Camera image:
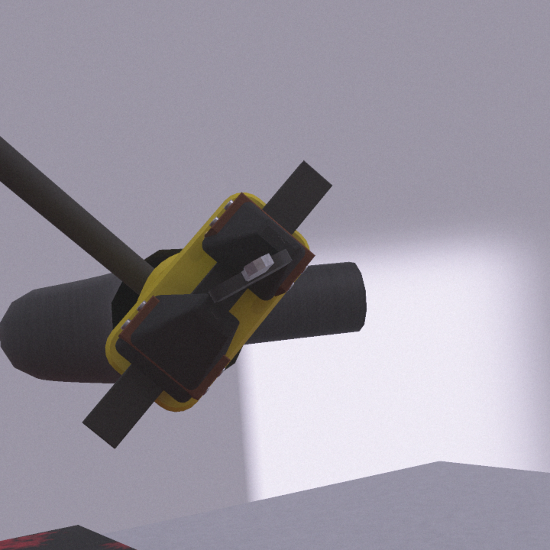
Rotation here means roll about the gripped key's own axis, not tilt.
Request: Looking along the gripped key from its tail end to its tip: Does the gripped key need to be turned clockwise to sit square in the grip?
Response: Yes
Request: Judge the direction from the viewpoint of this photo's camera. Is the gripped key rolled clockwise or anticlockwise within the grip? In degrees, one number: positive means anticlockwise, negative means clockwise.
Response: -21.8
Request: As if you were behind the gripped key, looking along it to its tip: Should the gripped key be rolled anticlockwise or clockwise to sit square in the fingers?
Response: Clockwise
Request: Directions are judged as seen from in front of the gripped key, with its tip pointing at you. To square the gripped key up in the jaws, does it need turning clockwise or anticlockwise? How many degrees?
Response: 21.8° anticlockwise
